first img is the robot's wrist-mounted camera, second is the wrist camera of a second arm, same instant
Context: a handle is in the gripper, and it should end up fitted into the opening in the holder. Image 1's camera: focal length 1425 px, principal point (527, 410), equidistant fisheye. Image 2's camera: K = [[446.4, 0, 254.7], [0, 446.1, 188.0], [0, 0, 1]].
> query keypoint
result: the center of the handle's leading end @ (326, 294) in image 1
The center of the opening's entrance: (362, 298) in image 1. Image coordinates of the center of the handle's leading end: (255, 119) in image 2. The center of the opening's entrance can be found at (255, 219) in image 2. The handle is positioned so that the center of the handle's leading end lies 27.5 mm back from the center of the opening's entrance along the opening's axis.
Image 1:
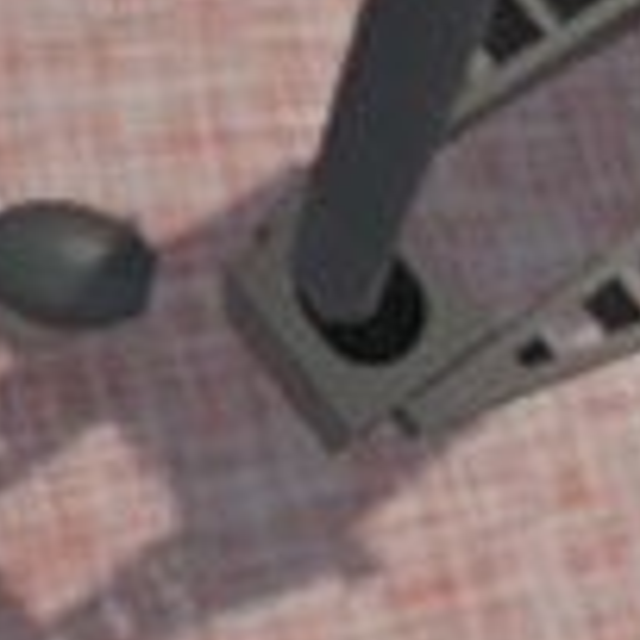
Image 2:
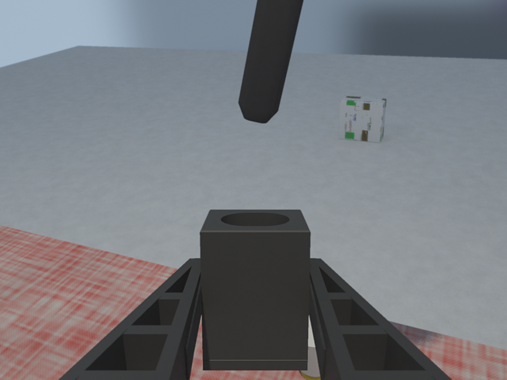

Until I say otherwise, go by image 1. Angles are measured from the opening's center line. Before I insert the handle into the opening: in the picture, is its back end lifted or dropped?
Lifted
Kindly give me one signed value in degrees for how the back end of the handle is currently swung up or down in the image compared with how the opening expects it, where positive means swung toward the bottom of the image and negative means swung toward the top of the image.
-18.9°
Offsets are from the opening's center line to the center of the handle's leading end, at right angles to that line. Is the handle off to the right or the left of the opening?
It's off to the left.
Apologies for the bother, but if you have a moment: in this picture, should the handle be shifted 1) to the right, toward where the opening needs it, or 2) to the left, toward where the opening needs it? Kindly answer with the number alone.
1
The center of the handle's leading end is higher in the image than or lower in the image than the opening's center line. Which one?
Lower
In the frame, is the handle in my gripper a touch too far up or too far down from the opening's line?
down
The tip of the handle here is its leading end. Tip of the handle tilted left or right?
Left
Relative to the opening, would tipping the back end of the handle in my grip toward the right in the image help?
No
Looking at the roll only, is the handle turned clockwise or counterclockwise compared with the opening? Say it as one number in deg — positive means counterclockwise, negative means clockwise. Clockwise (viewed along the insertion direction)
-2.8
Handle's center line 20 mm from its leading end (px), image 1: (359, 196)
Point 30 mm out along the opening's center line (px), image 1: (387, 248)
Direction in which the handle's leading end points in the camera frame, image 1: [-0.28, 0.42, 0.86]
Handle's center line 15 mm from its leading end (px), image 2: (266, 68)
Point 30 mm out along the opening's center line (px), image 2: (255, 111)
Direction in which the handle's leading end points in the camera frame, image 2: [-0.20, 0.88, 0.44]
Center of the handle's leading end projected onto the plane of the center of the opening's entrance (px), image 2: (255, 212)
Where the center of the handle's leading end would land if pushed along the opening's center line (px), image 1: (312, 334)
